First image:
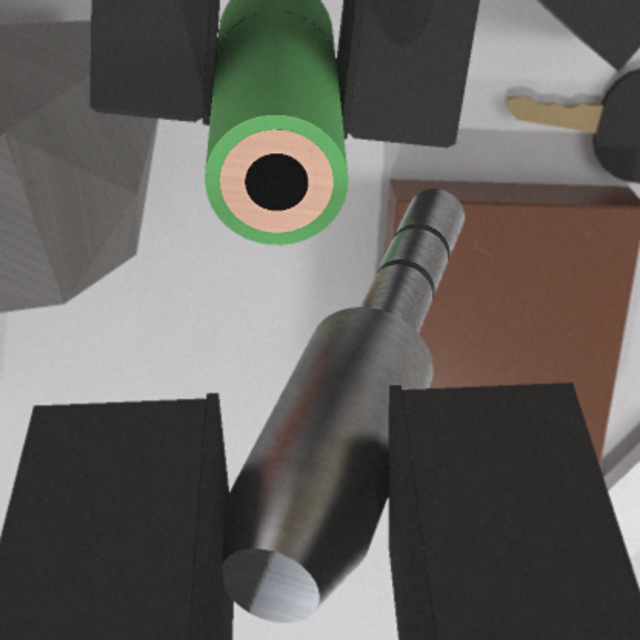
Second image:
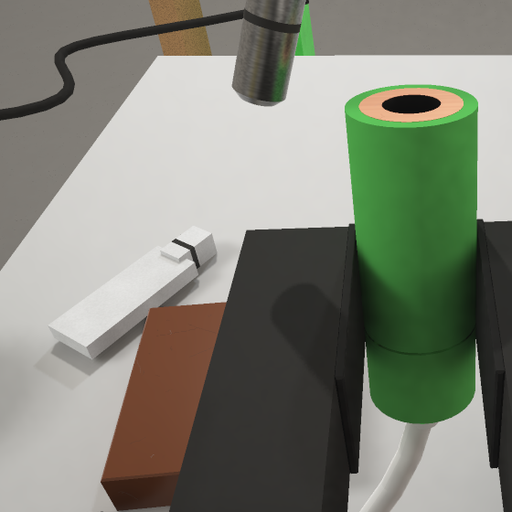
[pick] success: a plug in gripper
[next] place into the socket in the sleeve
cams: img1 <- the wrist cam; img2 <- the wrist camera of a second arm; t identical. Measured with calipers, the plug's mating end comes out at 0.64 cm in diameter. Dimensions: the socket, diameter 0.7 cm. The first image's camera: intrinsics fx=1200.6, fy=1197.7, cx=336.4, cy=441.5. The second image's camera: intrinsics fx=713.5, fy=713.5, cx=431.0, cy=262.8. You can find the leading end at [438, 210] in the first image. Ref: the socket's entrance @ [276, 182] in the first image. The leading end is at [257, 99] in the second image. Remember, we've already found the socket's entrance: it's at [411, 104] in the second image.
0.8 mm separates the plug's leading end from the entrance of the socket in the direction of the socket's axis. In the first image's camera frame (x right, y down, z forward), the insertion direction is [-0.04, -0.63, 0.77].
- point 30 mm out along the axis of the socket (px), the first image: [277, 335]
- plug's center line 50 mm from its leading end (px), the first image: [308, 500]
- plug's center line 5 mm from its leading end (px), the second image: [265, 58]
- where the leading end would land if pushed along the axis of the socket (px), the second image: [258, 106]
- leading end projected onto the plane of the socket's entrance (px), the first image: [437, 207]
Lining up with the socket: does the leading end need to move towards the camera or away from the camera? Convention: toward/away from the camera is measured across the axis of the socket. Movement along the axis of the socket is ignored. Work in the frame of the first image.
towards
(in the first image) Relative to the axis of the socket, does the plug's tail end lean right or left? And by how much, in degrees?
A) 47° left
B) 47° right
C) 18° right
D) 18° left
D
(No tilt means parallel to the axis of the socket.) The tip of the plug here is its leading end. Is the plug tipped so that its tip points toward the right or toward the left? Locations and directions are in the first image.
Its tip points toward the right.
